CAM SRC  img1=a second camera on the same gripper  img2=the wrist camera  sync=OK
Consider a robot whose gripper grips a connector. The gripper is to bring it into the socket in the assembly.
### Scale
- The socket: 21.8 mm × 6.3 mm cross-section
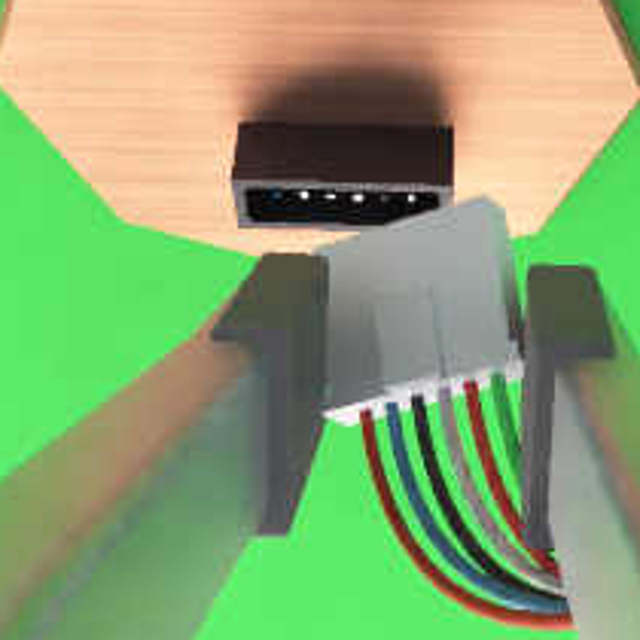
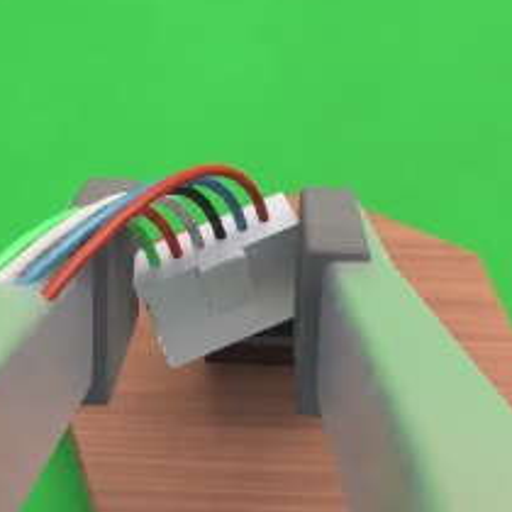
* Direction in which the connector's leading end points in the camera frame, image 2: [0.17, 0.67, 0.73]
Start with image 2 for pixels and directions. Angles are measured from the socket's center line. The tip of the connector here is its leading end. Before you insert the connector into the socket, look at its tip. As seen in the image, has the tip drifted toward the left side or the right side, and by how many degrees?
The right side, 9 degrees
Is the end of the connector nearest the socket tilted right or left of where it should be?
right
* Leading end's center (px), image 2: (235, 325)
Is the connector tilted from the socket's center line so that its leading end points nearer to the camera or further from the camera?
Nearer
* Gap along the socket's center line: 5.7 mm
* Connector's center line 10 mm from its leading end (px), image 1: (419, 315)
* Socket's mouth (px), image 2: (289, 316)
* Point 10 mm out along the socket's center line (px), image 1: (336, 280)
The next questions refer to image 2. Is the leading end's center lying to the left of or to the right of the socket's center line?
Left
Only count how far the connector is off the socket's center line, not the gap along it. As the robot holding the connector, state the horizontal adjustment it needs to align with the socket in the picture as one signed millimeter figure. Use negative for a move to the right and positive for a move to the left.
-7.6 mm
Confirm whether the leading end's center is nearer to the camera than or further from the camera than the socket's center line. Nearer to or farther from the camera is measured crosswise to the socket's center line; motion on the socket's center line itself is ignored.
Nearer
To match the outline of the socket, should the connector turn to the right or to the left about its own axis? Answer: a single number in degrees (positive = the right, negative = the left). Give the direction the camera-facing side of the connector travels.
-25
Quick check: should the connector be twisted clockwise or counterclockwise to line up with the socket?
clockwise
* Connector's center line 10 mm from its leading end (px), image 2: (222, 281)
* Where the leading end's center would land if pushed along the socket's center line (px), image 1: (409, 187)
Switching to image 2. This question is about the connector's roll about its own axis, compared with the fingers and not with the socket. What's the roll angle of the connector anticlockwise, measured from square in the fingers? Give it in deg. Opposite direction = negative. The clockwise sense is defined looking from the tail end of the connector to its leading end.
24
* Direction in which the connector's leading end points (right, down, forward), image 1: [-0.14, -0.91, 0.39]
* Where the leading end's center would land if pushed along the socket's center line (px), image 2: (236, 340)
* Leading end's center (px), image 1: (407, 228)
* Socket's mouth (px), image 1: (343, 207)
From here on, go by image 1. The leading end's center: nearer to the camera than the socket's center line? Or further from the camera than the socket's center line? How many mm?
Nearer, 4.4 mm
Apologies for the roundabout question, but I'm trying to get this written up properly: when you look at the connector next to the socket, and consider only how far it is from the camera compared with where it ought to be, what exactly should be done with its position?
Move it farther from the camera
